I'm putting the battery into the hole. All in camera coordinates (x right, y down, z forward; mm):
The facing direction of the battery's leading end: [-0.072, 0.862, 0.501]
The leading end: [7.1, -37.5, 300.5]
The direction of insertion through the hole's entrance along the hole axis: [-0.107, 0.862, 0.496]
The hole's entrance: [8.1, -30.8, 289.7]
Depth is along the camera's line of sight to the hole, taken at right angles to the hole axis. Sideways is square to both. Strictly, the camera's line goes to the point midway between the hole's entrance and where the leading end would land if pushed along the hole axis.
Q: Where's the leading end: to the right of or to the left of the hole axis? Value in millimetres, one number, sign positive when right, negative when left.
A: -2
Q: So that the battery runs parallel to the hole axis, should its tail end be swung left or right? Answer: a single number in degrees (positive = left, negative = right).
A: -2
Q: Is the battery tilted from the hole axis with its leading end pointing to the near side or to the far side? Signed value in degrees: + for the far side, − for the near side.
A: 0
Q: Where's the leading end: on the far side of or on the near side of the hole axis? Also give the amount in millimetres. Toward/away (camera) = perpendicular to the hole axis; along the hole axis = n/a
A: far side, 13 mm
